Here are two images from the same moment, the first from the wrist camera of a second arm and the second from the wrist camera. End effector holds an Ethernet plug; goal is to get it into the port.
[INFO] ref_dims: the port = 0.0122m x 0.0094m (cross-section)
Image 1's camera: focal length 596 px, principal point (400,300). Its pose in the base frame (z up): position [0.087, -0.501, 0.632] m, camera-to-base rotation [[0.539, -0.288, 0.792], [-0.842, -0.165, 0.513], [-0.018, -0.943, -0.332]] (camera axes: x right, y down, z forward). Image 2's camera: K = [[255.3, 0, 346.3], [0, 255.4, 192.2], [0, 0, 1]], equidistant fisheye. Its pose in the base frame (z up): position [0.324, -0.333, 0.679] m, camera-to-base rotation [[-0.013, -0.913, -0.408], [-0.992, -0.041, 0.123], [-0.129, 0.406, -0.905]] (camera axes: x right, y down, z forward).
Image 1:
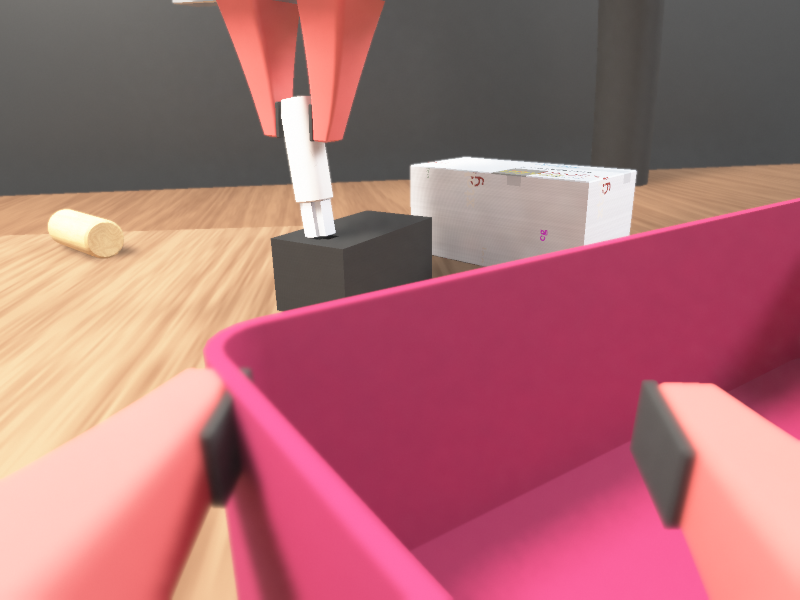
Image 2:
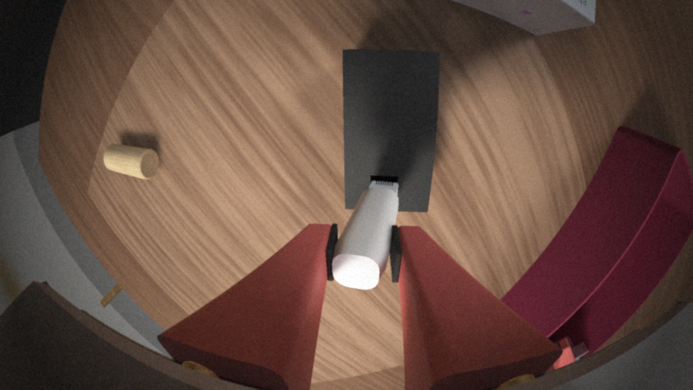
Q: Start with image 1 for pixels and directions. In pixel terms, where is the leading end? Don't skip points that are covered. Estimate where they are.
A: (320,235)

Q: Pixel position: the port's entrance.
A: (323,236)

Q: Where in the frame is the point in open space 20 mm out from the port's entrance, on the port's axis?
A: (320,189)

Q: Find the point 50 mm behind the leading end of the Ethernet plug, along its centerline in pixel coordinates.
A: (300,114)

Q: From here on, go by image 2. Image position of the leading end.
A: (384,188)

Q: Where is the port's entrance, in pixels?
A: (383,183)

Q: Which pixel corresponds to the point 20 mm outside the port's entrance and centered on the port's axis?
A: (384,203)

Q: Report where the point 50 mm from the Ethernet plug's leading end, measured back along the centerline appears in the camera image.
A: (360,257)

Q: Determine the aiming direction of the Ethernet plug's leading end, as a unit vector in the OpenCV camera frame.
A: [0.26, -0.39, 0.88]

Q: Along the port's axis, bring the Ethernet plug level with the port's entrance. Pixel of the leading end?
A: (384,187)

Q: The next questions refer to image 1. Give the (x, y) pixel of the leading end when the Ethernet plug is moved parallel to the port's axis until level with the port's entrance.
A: (320,237)

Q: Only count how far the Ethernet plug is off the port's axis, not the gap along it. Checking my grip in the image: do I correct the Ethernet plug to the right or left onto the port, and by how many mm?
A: Right, 1 mm

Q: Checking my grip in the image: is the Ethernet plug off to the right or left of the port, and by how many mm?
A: Left, 1 mm

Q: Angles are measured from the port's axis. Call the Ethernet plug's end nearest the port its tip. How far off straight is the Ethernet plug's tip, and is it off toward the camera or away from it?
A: 5.3°, toward the camera

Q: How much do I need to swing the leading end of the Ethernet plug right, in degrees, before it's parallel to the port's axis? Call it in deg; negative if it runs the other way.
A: -5.7

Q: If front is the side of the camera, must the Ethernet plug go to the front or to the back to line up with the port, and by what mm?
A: To the back, 2 mm.

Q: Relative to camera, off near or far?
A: Near
